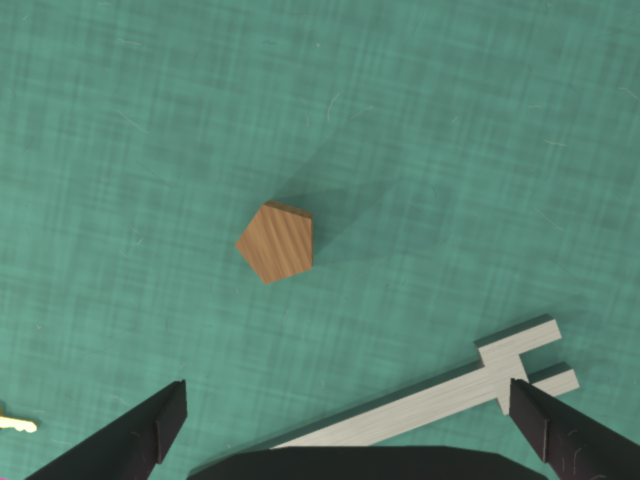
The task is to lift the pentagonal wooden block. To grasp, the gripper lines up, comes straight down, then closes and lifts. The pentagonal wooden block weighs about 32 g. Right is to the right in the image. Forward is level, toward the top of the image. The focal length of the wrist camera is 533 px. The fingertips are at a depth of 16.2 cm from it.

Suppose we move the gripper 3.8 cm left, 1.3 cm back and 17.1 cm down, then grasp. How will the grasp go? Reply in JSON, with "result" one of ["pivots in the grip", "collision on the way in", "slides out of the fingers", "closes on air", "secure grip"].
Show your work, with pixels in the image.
Open fingertips: [198, 297] and [354, 296]
Their height above the table: 1.3 cm
Way in: clear.
Between the pads: nothing. They close 0.8 cm to the side of it.
Answer: {"result": "closes on air"}

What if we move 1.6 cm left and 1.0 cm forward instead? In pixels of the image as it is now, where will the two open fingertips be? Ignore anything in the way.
[133, 364] and [458, 363]
